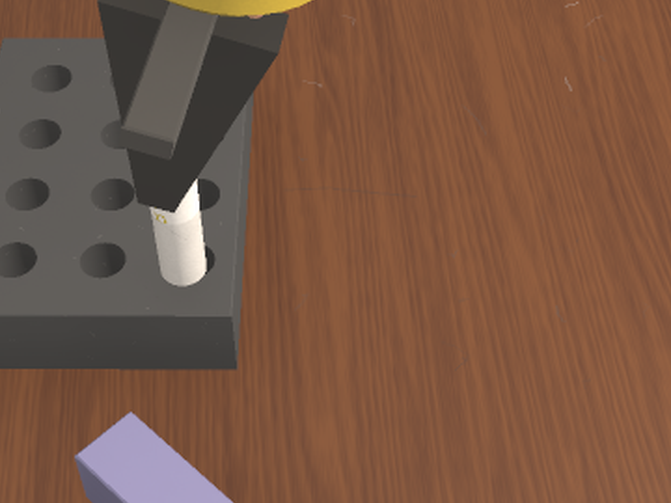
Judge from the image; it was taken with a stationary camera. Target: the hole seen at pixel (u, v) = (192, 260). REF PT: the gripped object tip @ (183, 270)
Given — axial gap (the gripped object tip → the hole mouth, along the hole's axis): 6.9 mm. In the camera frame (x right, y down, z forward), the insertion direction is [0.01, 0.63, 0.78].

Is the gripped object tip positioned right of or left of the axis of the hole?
Left
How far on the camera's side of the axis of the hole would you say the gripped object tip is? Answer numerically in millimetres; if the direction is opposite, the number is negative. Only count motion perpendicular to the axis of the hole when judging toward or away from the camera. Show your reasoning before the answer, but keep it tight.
Lower end at (183, 270), hole at (192, 260)
Gap along the axis ≈ 6.9 mm
Pushed straight in, it lands at (185, 284)
Its miss has a component of 23.3 px towards the camera
Scale that way ≈ 2.57 px/mm
Offset = 23.3 / 2.57 = 9.1 mm
Final answer: +9.1
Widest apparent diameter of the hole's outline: 46 px
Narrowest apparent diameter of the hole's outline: 35 px
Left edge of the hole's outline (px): (169, 263)
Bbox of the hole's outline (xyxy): [168, 243, 215, 278]
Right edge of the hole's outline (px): (214, 257)
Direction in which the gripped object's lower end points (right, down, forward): [0.01, 0.63, 0.78]
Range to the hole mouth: 38.6 cm
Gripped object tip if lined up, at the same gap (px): (190, 245)
